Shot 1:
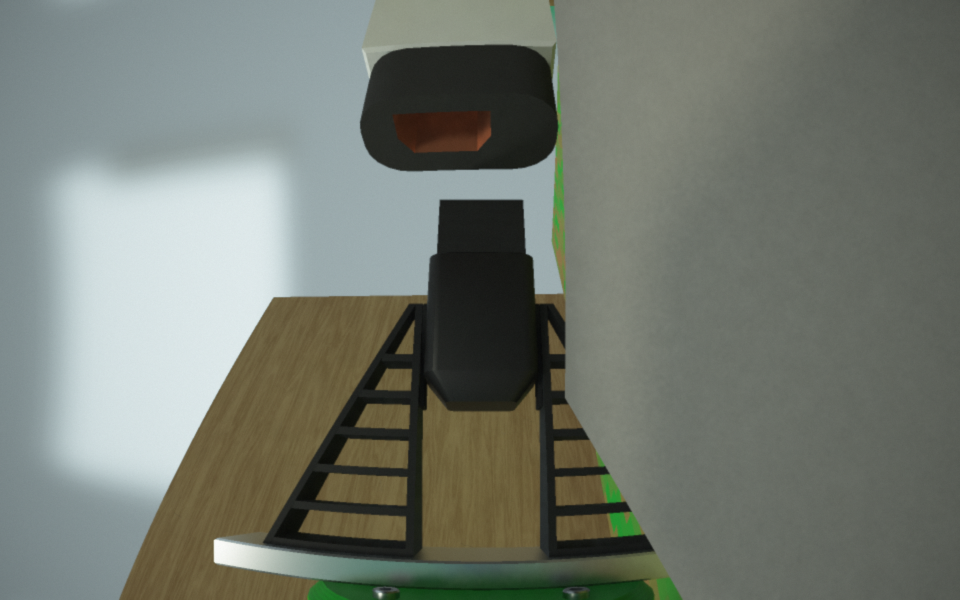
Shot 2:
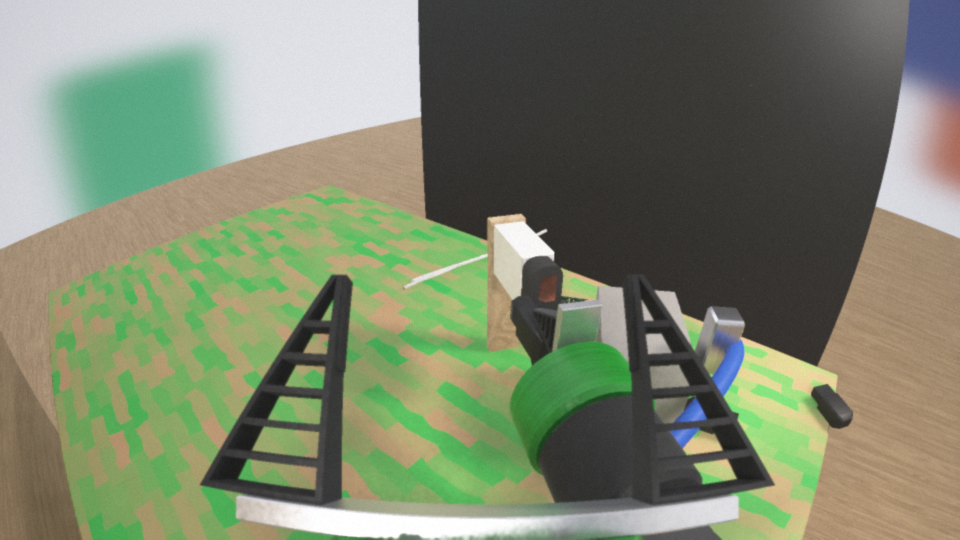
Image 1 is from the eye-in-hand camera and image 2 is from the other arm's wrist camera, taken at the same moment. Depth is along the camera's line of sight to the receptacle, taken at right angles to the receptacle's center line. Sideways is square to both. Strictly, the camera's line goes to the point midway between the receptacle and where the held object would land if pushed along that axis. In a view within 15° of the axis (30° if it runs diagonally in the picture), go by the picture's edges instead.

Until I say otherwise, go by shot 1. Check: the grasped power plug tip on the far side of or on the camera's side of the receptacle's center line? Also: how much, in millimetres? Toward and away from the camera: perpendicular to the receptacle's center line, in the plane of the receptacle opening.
Far side, 24.5 mm
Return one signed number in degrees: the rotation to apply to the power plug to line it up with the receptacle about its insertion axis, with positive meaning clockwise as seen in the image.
-2
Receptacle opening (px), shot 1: [443, 132]
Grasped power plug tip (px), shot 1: [481, 213]
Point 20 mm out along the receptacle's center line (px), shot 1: [439, 201]
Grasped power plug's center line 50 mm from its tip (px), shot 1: [481, 399]
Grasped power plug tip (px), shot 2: [518, 308]
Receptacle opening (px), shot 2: [547, 289]
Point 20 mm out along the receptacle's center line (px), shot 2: [559, 303]
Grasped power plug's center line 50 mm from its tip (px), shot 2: [546, 348]
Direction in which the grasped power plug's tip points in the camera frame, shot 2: [-0.30, -0.45, 0.84]
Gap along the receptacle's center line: 5.7 mm
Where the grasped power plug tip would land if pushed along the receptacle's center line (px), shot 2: [515, 304]
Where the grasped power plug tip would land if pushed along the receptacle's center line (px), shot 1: [481, 195]
